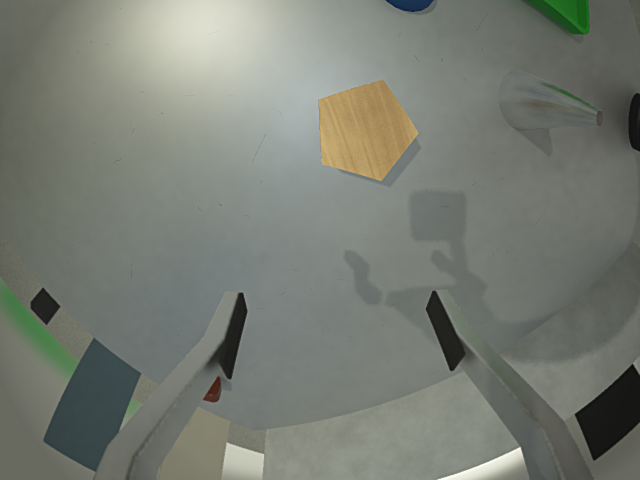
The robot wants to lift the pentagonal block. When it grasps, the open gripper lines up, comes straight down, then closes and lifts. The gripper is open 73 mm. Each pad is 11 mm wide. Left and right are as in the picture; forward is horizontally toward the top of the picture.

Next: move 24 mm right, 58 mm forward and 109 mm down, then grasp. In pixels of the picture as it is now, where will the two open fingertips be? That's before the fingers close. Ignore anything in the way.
(310, 115) and (414, 122)

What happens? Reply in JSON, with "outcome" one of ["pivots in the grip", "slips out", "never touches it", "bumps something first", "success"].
{"outcome": "success"}

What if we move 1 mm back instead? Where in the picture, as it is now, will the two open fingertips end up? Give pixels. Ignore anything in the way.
(245, 302) and (428, 300)

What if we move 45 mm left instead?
(151, 294) and (317, 304)

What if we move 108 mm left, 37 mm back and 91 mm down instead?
(159, 250) and (236, 252)

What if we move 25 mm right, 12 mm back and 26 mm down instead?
(310, 281) and (447, 278)
